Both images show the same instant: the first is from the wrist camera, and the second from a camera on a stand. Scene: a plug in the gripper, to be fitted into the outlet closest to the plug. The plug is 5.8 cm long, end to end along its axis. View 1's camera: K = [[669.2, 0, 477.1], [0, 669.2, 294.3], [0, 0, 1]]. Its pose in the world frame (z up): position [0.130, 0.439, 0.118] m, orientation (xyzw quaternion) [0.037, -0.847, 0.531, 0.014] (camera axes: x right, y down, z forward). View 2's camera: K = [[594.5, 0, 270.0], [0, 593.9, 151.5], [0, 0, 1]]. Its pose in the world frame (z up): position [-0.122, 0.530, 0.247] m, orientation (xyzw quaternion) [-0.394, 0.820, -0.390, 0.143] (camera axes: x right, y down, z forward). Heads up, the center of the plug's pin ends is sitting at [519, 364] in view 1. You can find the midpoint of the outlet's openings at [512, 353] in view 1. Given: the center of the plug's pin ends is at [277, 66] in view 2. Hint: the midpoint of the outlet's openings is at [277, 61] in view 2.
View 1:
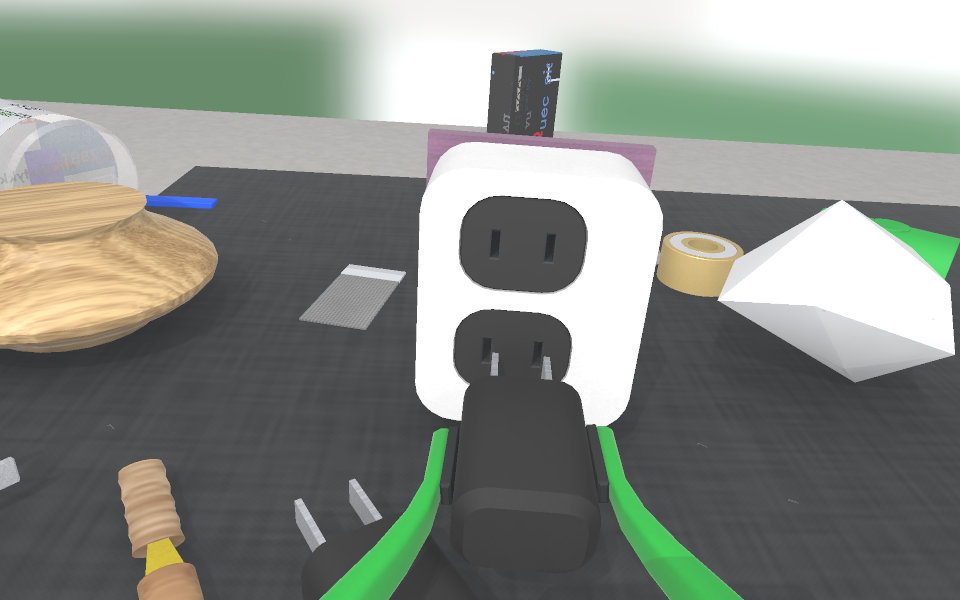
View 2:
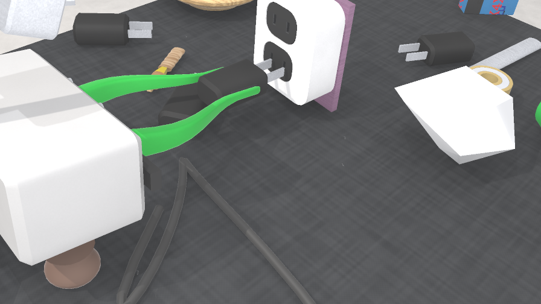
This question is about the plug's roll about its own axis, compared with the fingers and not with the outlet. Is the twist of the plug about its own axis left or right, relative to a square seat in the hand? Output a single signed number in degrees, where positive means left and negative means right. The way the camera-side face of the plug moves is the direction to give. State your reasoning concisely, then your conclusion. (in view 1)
Across its tip, its midline runs from [491, 362] to [548, 367]
Square in the fingers, that would run from [491, 365] to [548, 364]
So it's rolled about 7° right
=> -7
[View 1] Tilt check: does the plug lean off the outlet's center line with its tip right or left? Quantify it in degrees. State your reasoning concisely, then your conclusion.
Tip at [519, 364]
50 mm back along its center line: [523, 509]
If it were straight, that would be at [522, 509]
The difference has a component of 1.4 px right
At about 5.51 px/mm, that's 1.4 / 5.51 = 0.3 mm
Its tail end leans asin(0.3 / 50) = 0° that way
=> 0°
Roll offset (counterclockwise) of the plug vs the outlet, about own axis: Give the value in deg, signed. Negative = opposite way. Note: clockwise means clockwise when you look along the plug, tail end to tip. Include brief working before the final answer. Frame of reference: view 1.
Across its tip, its midline runs from [491, 362] to [548, 367]
Matched to the outlet, that would run from [491, 362] to [548, 367]
So it's rolled about 0°
=> 0
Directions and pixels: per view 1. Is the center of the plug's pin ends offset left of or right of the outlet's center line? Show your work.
Tip at [519, 364], outlet at [512, 353]
Gap along the axis ≈ 1.5 mm
Pushed straight in, it lands at [519, 361]
Its miss has a component of 7.8 px right
Scale that way ≈ 4.0 px/mm
Offset = 7.8 / 4.0 = 2.0 mm
=> right
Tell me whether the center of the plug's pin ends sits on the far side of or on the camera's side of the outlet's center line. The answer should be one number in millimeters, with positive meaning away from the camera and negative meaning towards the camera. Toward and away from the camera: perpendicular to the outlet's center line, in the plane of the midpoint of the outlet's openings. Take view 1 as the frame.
2.5
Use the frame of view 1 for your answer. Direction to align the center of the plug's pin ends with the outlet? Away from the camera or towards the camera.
towards
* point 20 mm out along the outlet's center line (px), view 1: [511, 398]
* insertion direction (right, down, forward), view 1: [0.05, -0.43, 0.90]
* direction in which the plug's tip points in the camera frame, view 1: [0.04, -0.43, 0.90]
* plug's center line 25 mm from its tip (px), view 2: [248, 79]
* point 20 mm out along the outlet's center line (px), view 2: [254, 71]
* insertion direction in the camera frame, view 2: [0.76, -0.39, 0.53]
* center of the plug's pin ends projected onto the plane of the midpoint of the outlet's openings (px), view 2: [279, 66]
